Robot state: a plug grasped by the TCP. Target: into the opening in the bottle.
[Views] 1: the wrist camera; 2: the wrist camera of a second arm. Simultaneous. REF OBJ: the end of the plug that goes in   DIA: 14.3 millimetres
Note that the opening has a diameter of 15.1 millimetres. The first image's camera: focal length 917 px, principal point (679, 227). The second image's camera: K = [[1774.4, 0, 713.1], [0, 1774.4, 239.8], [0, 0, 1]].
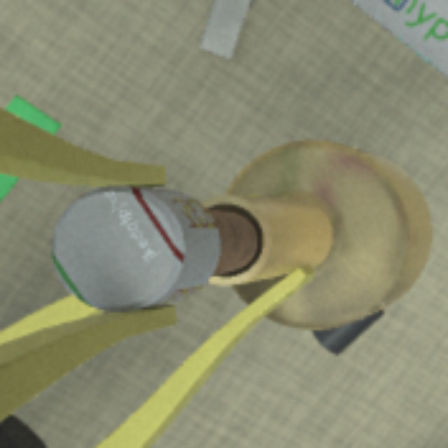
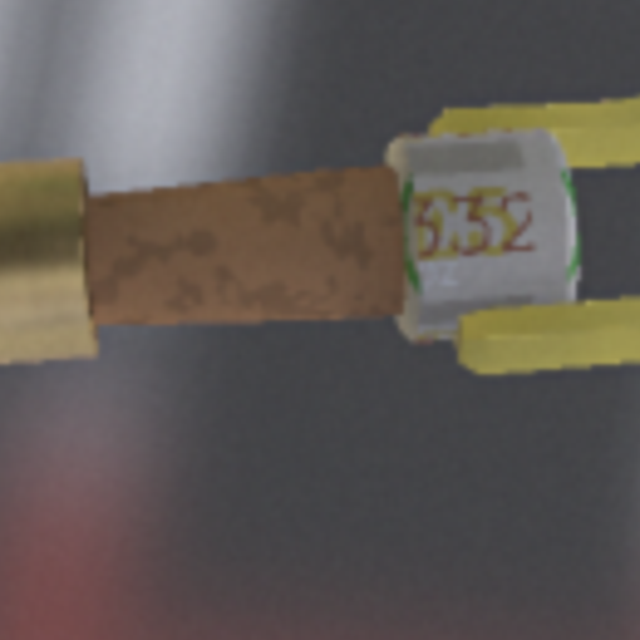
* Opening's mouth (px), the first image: (225, 240)
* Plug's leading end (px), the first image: (226, 241)
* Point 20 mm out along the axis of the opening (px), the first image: (181, 243)
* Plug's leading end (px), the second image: (91, 260)
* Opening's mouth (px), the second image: (89, 256)
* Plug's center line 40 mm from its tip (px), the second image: (520, 231)
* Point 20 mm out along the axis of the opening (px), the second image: (310, 241)
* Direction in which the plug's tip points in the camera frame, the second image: [-0.96, 0.07, -0.27]
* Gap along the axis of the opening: 0 mm
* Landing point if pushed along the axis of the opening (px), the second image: (89, 260)
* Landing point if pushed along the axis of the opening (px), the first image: (227, 241)
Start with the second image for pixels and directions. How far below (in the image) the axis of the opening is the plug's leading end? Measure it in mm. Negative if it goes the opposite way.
0
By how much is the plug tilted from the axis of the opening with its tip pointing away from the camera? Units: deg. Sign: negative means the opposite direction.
0
